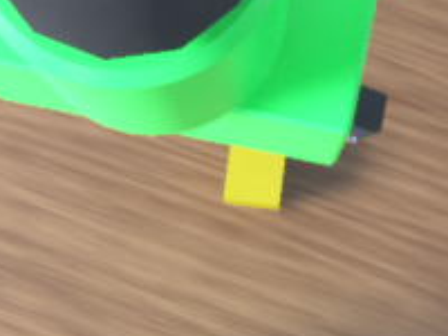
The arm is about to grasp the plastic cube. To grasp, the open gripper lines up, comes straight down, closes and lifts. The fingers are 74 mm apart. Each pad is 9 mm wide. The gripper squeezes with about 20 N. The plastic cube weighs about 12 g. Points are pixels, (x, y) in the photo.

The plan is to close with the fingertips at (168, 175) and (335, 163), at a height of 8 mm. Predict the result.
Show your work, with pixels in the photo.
Way in: clear.
The fingers overlap it by 16 mm from their tips.
Width at the pads: 25 mm
Once gripped, the pads press on it about 10° from head-on.
Weight: about 12 g
Center of mass: (255, 177), 4 mm horizontally from the middle of where it's gripped
The pads can hold that.
Answer: It's held firmly, and lifts cleanly.
